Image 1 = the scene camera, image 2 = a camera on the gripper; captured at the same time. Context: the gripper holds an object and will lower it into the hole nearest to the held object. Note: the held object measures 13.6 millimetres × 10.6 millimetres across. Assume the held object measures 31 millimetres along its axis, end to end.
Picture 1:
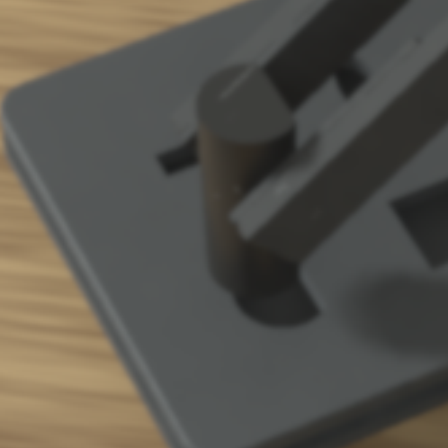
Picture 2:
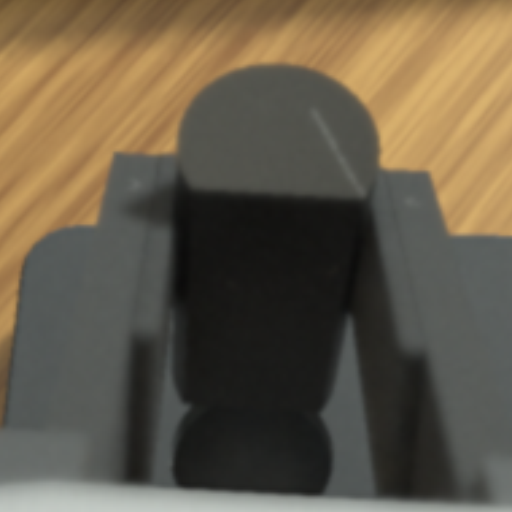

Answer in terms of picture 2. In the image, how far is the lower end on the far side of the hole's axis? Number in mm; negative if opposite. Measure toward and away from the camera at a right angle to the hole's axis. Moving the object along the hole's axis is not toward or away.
4

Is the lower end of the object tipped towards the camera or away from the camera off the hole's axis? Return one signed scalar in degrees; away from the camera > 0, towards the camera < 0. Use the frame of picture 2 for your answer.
0

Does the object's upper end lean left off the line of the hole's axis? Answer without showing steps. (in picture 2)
no

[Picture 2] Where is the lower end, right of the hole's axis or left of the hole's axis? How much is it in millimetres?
0 mm

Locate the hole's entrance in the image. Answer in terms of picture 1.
(282, 286)

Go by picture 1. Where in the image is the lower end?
(256, 258)

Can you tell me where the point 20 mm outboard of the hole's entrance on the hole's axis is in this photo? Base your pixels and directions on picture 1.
(283, 198)

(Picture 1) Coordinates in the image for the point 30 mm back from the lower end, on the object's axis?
(249, 108)

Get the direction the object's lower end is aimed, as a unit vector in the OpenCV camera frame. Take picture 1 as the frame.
[0.03, 0.64, 0.77]

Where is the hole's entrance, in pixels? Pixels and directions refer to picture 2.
(251, 454)

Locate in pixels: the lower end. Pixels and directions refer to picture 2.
(254, 366)

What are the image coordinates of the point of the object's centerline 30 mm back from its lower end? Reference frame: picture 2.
(277, 154)

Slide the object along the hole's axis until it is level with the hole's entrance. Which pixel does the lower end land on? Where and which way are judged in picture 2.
(254, 413)

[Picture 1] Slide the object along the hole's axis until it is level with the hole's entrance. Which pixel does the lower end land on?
(256, 296)

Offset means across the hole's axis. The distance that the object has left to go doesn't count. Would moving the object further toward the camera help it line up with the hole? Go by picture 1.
No

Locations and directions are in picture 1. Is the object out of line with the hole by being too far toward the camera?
Yes
